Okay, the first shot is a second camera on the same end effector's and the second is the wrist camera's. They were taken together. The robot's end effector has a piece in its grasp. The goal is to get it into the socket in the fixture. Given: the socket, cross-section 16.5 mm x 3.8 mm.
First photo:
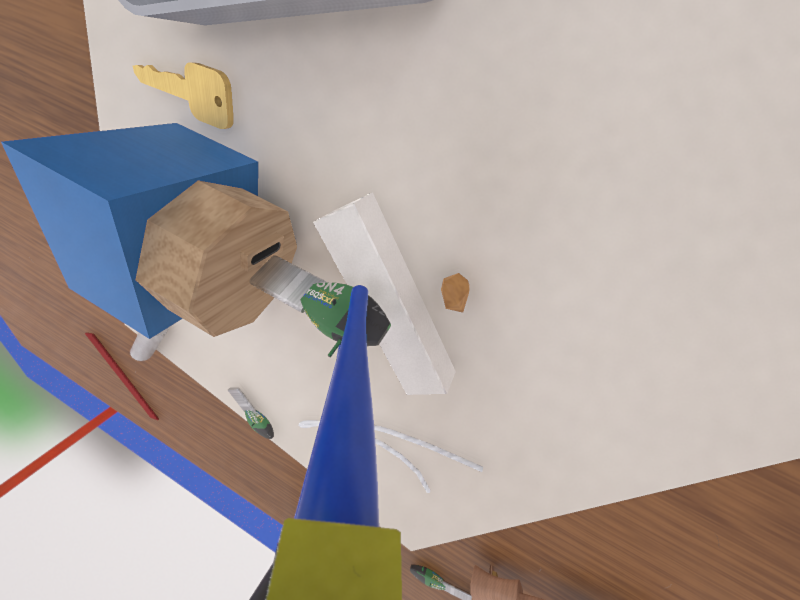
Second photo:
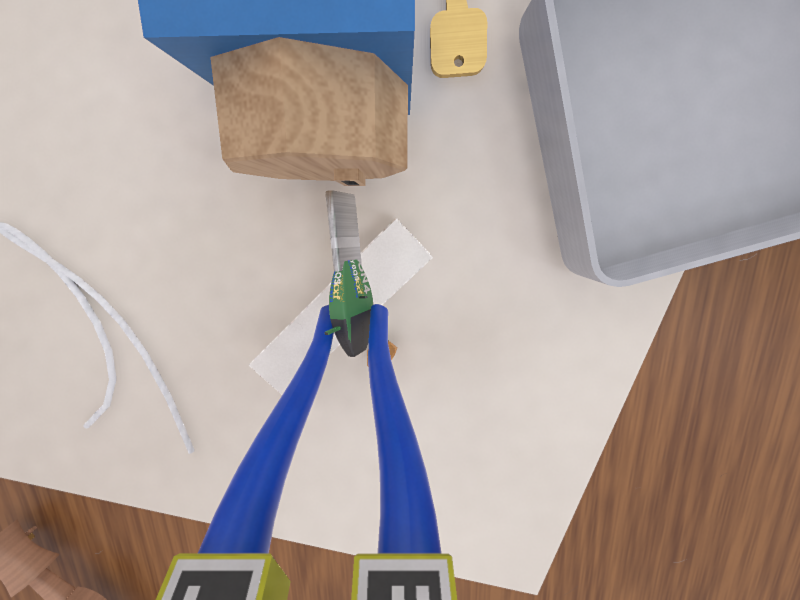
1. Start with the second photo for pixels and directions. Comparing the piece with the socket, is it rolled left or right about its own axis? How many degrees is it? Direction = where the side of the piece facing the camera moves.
24° left

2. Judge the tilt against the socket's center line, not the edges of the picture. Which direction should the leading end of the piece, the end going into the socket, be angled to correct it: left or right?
right

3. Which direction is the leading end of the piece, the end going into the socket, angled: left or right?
left

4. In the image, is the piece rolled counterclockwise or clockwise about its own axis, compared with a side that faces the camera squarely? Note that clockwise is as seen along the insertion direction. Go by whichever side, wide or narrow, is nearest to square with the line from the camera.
counterclockwise

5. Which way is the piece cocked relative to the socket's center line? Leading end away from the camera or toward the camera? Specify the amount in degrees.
5° away

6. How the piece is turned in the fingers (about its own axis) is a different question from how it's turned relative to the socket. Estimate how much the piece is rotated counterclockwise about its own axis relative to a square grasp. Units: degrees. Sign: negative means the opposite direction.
26

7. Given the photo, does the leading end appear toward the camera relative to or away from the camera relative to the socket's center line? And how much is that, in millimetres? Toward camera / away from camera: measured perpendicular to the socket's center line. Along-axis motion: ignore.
5.9 mm toward

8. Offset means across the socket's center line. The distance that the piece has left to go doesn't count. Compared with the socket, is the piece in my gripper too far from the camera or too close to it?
It's too close to the camera.

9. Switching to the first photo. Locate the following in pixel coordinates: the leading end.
(262, 269)

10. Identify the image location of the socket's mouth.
(266, 253)

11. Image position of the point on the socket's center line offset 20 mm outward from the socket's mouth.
(307, 274)

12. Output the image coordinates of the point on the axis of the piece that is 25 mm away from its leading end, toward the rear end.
(312, 295)

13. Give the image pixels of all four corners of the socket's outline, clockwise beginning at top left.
(252, 257), (280, 241), (279, 249), (252, 265)

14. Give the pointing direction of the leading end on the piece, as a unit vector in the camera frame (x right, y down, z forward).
[-0.86, -0.43, 0.28]

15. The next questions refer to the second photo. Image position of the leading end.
(340, 193)

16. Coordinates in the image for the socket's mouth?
(351, 183)

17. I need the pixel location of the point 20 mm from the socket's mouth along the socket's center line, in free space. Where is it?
(352, 240)

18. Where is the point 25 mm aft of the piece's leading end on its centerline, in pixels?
(348, 266)

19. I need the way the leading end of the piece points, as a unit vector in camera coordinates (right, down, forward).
[-0.08, -0.98, -0.16]

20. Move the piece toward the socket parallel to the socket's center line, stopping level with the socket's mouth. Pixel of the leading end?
(340, 181)

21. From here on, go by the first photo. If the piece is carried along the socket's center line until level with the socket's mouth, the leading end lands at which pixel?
(255, 265)
